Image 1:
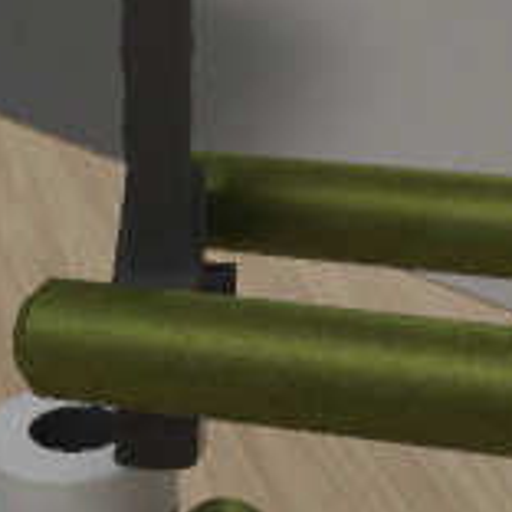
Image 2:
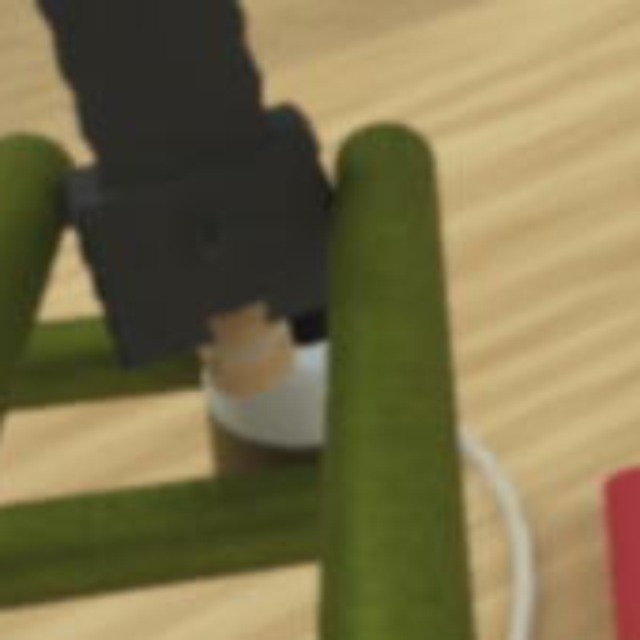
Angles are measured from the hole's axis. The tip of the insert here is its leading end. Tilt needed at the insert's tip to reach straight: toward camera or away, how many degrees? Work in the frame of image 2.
Toward, 4°
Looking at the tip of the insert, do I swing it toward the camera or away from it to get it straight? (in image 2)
Toward
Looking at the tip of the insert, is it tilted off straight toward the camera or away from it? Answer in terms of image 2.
Away
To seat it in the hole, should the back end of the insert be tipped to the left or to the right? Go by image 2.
right
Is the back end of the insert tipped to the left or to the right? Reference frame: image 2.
left
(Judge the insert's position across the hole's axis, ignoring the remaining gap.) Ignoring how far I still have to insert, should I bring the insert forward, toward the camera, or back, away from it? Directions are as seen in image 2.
I should bring it back.
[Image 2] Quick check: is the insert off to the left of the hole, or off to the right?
It's off to the left.
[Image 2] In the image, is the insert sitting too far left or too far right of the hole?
Left
